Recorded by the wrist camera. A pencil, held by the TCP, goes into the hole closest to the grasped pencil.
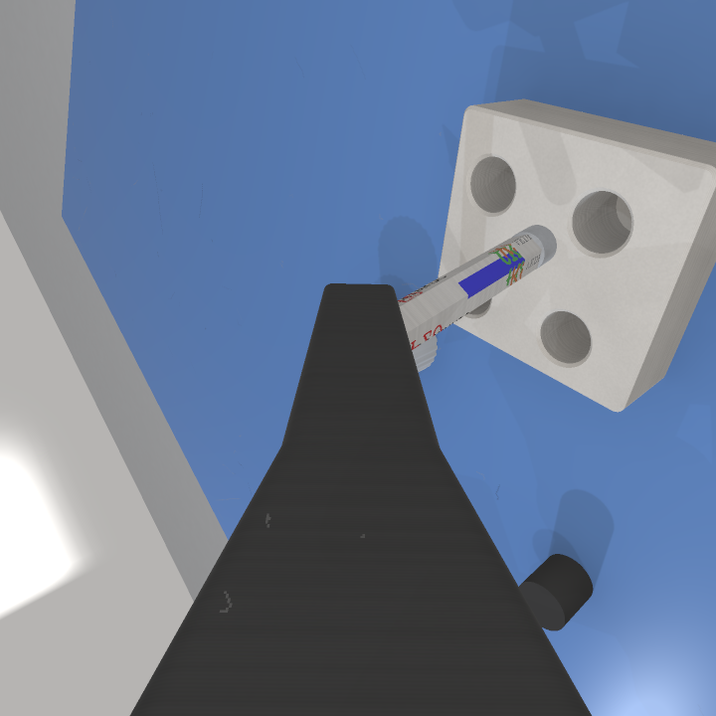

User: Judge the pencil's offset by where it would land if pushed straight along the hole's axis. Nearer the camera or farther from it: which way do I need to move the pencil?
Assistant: Nearer the camera.
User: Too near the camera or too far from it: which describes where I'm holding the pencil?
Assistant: Too far from it.
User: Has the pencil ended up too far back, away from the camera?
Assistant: Yes
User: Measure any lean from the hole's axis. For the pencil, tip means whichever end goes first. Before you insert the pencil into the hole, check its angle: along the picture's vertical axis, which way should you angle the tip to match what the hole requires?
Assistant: Down
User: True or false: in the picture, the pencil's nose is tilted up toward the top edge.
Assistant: True
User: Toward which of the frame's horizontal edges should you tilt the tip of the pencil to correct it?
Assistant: Toward the bottom edge
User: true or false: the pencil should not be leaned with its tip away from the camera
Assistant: true
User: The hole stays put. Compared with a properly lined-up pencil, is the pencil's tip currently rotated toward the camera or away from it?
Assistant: The tip is rotated 3° away from the camera.
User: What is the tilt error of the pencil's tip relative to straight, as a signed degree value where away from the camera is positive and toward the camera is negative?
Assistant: +3°
